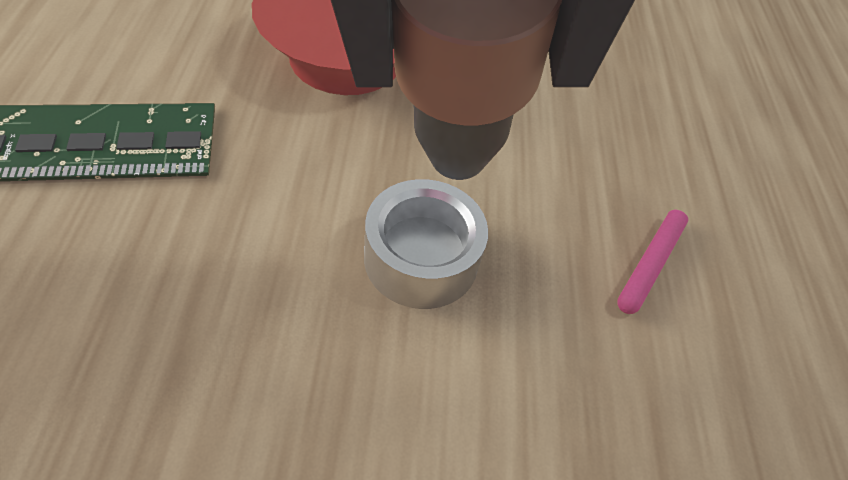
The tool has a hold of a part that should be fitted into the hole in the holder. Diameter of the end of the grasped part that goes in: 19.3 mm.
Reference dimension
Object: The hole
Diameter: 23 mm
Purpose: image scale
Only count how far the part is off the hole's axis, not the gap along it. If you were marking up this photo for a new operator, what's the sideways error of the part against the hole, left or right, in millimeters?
Right, 4.1 mm

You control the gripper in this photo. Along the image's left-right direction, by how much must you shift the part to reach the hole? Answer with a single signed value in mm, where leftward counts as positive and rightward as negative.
+4.1 mm

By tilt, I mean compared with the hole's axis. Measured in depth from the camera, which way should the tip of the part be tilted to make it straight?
Toward the camera

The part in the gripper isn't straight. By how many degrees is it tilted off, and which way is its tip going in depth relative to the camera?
11°, tip away from the camera

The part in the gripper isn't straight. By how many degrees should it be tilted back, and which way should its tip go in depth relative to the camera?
11°, tip toward the camera

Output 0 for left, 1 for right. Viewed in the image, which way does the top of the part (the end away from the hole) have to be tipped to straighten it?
1

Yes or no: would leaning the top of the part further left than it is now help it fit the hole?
no

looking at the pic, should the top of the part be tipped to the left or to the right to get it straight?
right

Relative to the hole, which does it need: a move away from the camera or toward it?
away

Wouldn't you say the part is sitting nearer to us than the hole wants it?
Yes

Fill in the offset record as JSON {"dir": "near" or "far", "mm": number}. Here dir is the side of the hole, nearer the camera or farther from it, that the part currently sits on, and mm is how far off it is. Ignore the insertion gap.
{"dir": "near", "mm": 5.2}
